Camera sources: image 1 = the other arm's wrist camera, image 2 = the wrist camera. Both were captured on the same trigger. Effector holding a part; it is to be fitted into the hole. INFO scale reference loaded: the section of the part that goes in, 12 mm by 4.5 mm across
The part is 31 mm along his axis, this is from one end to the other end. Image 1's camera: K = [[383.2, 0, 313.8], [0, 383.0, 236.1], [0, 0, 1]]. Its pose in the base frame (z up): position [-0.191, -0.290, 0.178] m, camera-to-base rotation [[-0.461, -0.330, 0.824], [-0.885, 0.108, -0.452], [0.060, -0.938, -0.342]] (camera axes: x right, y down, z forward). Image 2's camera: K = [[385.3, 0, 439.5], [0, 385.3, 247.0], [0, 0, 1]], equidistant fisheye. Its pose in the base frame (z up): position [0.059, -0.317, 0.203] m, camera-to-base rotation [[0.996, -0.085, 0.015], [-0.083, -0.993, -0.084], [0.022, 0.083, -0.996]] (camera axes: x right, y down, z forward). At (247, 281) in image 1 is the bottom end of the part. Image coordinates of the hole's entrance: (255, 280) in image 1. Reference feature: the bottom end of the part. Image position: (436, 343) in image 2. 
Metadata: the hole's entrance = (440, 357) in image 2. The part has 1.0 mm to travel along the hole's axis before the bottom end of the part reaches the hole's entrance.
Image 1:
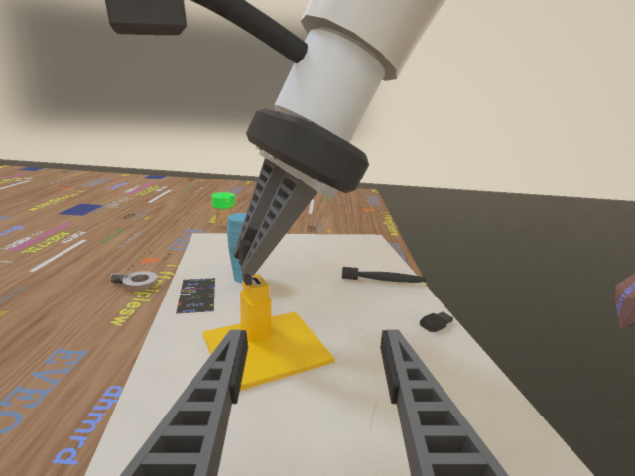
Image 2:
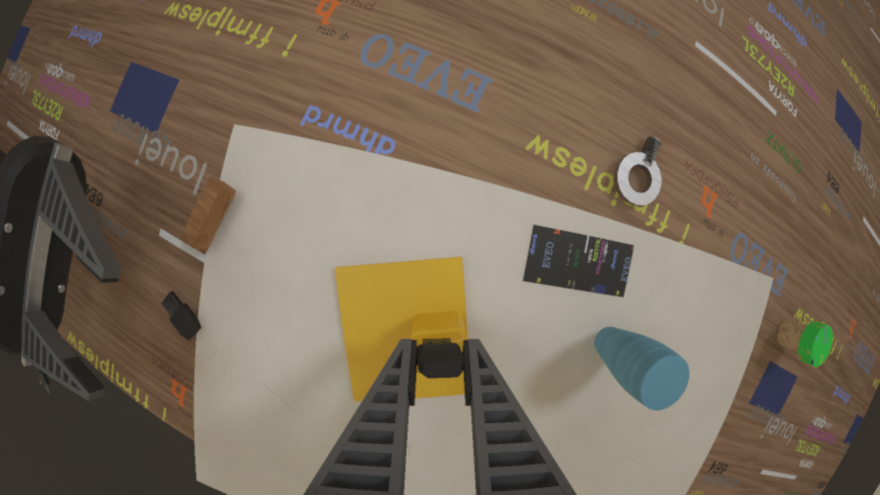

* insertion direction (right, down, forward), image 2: [-0.02, -0.08, 1.00]

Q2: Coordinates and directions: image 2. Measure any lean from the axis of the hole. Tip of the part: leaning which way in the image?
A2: Left
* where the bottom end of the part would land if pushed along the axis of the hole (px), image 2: (436, 342)
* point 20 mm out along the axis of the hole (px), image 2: (441, 375)
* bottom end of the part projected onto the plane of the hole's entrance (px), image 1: (247, 282)
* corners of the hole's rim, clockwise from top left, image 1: (250, 277), (256, 276), (261, 283), (255, 284)

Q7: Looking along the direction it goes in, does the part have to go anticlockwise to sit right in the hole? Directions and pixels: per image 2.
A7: Yes
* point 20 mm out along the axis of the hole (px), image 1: (256, 256)

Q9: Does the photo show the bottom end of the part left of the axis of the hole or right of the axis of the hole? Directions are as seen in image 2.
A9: left

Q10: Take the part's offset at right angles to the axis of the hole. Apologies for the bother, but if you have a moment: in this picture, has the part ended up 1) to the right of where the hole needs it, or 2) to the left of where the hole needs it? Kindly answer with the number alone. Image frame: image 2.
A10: 2
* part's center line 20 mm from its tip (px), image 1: (246, 256)

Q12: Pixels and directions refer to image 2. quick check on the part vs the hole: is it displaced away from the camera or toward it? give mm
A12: toward the camera, 7.1 mm

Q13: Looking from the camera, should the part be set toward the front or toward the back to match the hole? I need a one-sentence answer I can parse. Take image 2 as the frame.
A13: It should be set toward the back.

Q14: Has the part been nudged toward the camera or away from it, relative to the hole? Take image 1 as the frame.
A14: Toward it
